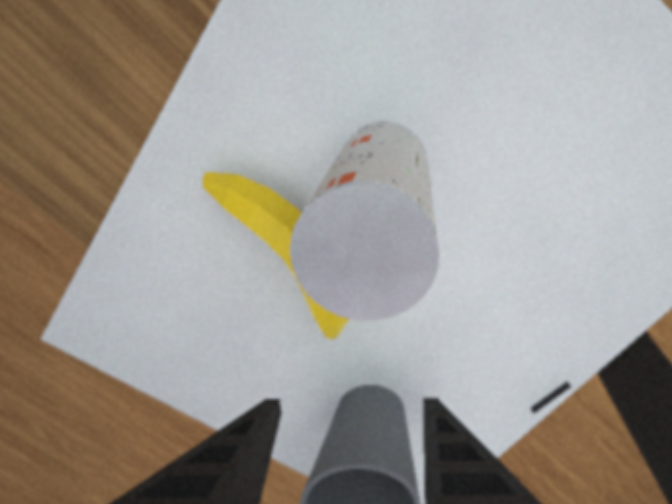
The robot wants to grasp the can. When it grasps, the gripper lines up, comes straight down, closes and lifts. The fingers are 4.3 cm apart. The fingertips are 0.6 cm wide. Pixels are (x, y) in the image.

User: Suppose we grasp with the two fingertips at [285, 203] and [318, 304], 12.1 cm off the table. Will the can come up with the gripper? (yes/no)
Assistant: no
